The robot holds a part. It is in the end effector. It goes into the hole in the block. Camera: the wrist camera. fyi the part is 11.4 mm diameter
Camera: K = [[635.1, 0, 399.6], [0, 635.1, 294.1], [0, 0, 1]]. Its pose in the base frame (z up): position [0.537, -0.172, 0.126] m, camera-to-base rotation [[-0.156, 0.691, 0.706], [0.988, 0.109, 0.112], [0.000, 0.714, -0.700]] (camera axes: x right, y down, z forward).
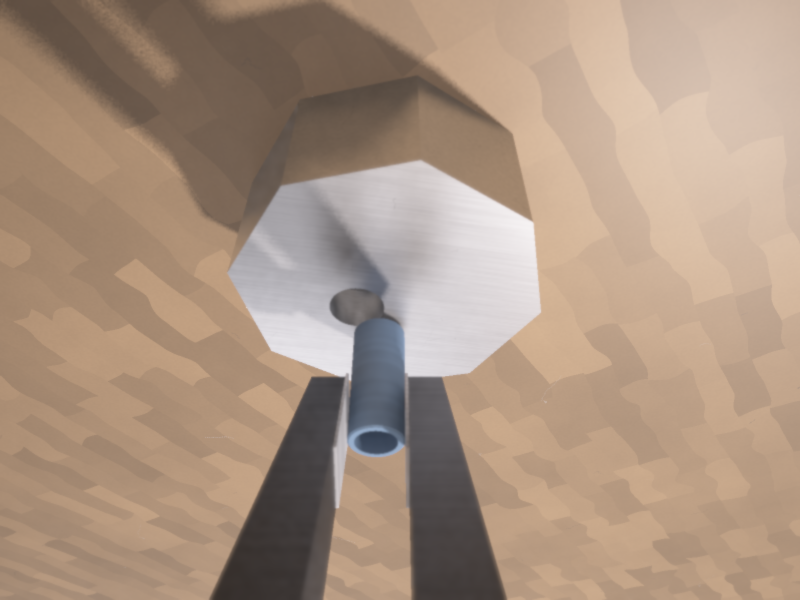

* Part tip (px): (379, 335)
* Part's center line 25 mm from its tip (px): (376, 431)
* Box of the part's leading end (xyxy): [353, 318, 404, 351]
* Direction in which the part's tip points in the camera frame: [0.00, -0.71, 0.70]
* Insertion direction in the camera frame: [0.00, -0.71, 0.70]
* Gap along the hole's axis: 1.2 mm
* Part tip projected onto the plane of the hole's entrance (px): (379, 331)
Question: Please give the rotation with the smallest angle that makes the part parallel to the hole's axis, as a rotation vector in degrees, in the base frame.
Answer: [0, 0, 0]
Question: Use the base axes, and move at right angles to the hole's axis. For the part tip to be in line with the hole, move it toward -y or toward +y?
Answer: -y
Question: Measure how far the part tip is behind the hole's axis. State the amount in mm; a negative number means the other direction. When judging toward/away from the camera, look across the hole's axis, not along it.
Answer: 7.5
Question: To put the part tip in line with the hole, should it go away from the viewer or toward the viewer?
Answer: Toward
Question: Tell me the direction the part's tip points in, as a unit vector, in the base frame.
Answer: [0.00, 0.00, -1.00]
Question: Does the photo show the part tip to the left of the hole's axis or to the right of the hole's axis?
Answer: Right
